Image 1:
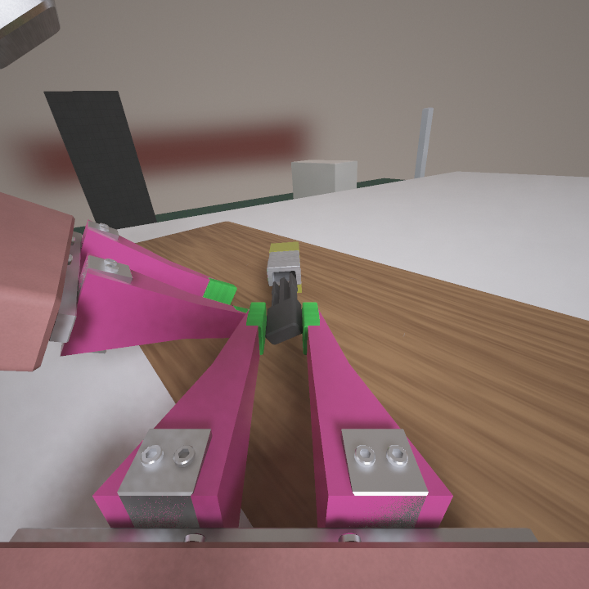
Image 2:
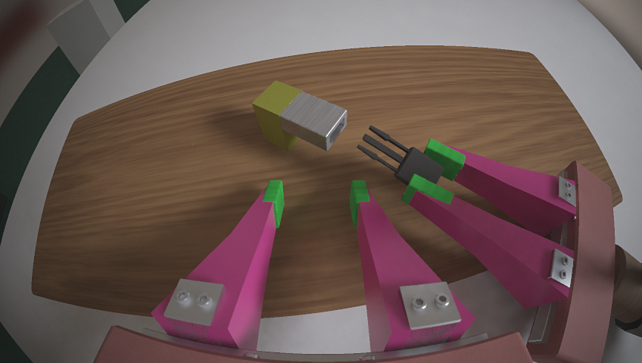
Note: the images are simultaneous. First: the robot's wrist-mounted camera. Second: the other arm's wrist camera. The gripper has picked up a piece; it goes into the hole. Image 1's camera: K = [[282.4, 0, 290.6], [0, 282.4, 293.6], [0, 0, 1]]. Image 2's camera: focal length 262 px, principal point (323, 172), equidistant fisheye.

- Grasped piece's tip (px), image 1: (284, 281)
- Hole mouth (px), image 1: (284, 276)
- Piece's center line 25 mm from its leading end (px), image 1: (284, 304)
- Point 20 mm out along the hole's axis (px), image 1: (283, 288)
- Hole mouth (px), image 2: (337, 130)
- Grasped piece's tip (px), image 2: (363, 136)
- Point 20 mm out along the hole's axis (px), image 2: (366, 144)
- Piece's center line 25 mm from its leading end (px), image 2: (399, 159)
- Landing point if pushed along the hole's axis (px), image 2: (338, 124)
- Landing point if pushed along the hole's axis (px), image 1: (285, 271)
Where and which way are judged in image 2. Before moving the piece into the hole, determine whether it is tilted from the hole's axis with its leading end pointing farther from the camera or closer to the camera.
Closer
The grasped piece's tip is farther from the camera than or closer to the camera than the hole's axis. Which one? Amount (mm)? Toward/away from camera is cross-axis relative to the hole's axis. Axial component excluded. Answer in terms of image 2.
2.9 mm closer
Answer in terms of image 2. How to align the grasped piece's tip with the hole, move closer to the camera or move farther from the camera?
Farther
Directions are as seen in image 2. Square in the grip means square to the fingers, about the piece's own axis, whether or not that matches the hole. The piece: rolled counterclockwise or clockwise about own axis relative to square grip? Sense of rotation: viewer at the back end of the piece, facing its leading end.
Counterclockwise
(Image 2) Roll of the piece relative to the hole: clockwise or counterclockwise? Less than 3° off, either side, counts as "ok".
Counterclockwise
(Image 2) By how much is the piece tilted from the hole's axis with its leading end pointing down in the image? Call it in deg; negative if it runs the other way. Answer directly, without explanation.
-7
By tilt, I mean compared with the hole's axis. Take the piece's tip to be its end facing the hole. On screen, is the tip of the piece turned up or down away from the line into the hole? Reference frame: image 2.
up
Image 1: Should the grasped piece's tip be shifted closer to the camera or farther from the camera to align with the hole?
Farther
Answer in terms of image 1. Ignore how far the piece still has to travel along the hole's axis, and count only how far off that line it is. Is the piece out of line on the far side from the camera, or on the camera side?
On the camera side, 4.5 mm.
